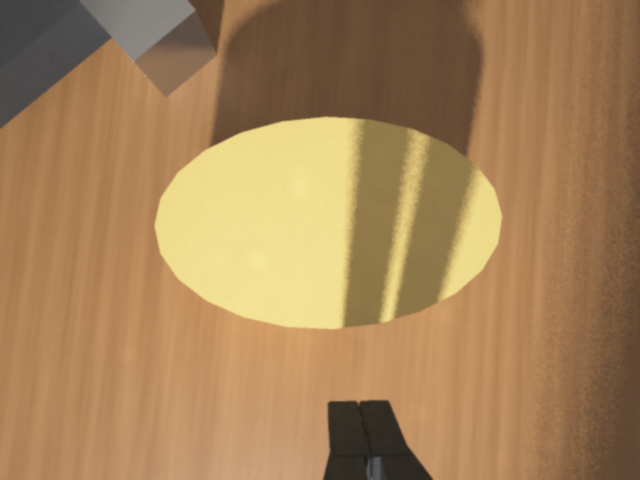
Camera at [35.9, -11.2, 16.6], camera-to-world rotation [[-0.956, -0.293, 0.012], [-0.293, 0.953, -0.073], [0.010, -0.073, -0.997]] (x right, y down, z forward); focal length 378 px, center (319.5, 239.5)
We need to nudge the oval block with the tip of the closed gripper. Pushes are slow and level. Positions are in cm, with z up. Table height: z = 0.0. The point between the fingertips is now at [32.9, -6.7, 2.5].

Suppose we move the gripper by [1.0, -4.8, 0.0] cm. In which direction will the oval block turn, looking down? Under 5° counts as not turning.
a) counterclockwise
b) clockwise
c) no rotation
a

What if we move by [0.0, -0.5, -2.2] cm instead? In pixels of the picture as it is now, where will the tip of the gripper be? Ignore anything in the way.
[356, 379]

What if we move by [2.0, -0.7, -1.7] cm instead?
[313, 363]
